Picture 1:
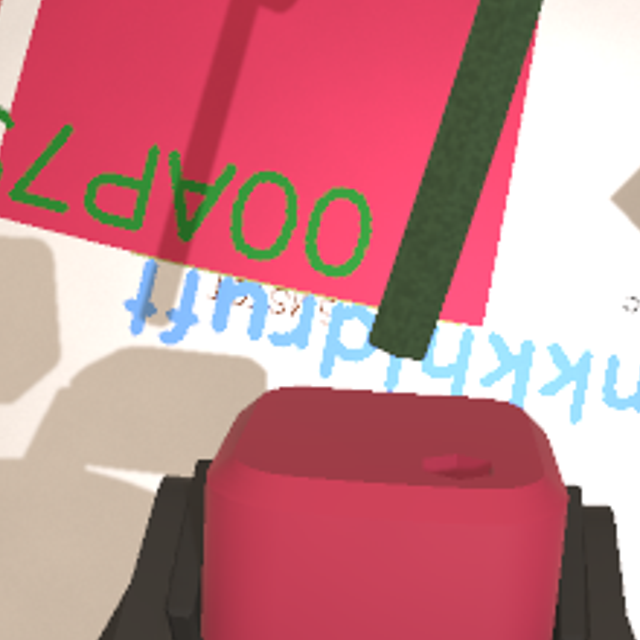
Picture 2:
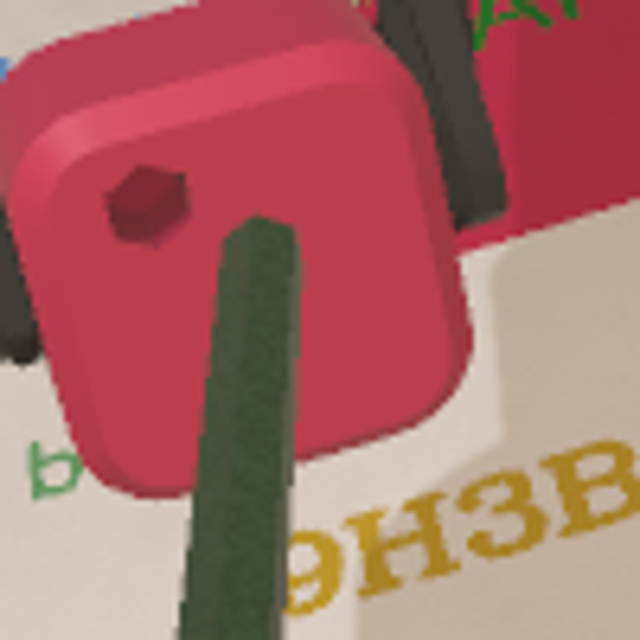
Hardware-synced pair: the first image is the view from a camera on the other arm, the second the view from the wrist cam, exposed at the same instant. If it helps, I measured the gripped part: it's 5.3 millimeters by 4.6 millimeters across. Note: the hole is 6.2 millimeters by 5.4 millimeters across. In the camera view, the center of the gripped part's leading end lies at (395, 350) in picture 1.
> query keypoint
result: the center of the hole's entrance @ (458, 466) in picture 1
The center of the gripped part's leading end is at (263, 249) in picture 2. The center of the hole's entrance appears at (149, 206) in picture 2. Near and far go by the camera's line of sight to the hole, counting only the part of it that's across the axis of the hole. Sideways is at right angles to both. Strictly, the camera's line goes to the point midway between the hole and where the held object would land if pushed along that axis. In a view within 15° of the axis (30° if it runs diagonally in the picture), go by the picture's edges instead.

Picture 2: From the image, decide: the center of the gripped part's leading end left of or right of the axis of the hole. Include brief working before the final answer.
Tip at (263, 249), hole at (149, 206)
Gap along the axis ≈ 9.0 mm
Pushed straight in, it lands at (234, 196)
Its miss has a component of 80.6 px right
Scale that way ≈ 15.46 px/mm
Offset = 80.6 / 15.46 = 5.2 mm
Answer: Right
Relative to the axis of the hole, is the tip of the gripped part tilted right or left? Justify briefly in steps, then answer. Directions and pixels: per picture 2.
Tip at (263, 249)
30 mm back along its center line: (242, 509)
If it were straight, that would be at (385, 470)
The difference has a component of 145.4 px left
At about 19.5 px/mm, that's 145.4 / 19.5 = 7.5 mm
Its tail end leans asin(7.5 / 30) = 14° that way, so its tip points right
Answer: Right
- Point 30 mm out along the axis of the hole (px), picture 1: (485, 85)
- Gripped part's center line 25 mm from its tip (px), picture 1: (497, 44)
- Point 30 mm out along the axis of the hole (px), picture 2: (243, 410)
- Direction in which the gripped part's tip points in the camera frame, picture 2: [0.07, -0.27, 0.96]
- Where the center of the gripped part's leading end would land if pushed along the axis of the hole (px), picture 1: (387, 458)
